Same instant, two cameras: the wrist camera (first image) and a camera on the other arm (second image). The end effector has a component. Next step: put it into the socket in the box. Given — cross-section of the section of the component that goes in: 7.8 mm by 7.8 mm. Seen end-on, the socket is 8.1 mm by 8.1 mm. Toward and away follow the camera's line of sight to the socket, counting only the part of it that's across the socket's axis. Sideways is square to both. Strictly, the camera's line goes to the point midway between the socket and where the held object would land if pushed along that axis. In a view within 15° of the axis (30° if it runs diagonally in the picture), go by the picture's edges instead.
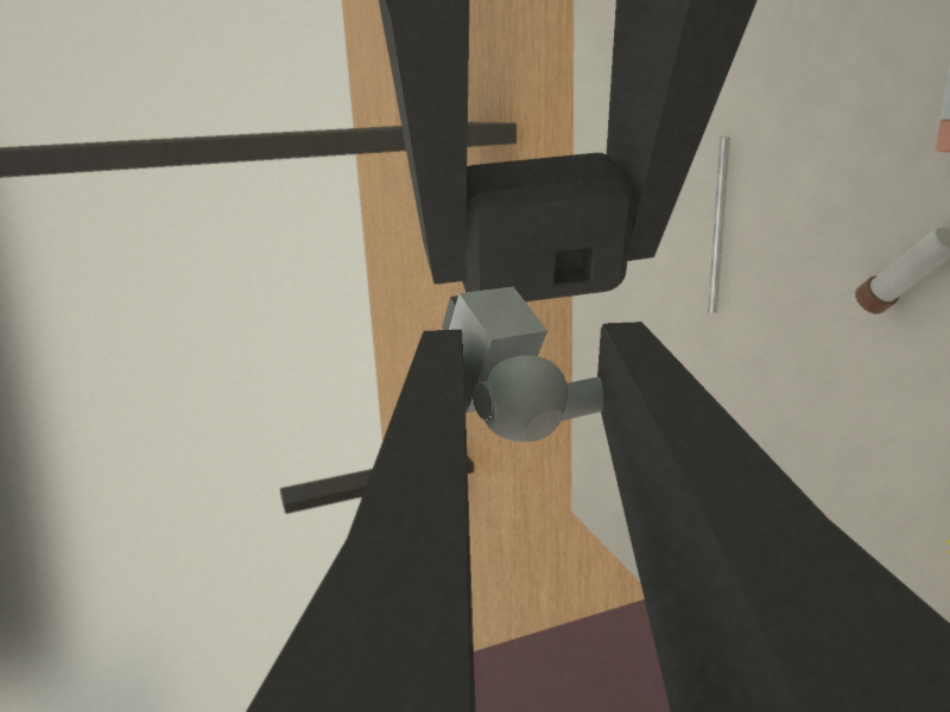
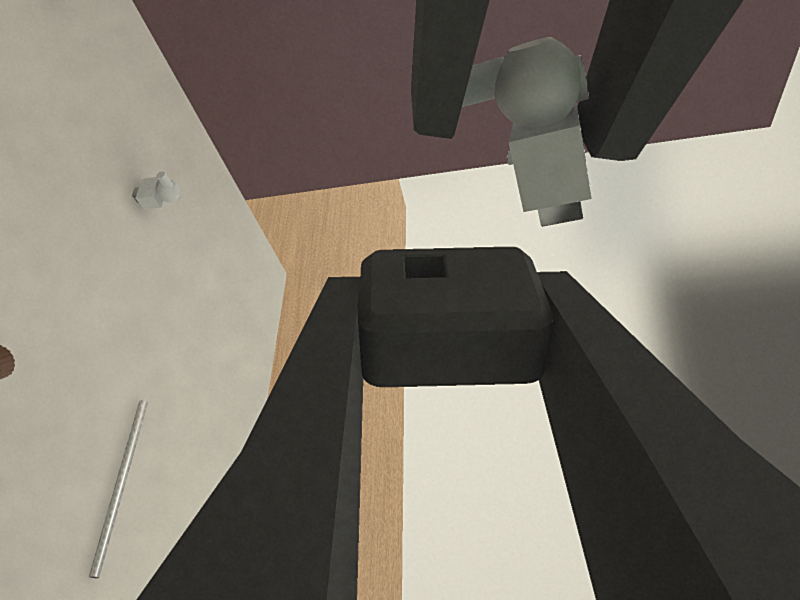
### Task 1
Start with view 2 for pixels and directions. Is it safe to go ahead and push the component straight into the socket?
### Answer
No. Tilt the component's rear end 17 degrees right and 7 degrees towards the camera, pivoting on its tip. Roll it 13 degrees counterclockwise, as seen from its rear end. Move the component 25.8 mm left and 4.8 mm towards the camera. Then guide it straight in.
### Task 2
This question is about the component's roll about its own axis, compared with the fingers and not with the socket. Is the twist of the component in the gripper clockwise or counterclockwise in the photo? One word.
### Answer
clockwise
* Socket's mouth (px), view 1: [573, 266]
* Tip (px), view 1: [462, 309]
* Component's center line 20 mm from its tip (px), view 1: [510, 378]
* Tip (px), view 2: [561, 215]
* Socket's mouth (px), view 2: [424, 265]
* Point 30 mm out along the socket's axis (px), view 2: [426, 119]
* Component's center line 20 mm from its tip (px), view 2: [542, 112]
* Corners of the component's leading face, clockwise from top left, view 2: [541, 212], [582, 204], [583, 219], [541, 227]
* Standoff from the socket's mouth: 10.6 mm
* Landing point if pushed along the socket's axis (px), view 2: [554, 262]
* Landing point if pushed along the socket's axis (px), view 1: [453, 281]
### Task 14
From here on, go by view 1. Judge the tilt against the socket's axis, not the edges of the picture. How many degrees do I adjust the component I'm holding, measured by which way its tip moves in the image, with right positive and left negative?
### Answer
11°
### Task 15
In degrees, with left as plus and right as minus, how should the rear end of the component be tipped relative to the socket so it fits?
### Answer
+11°
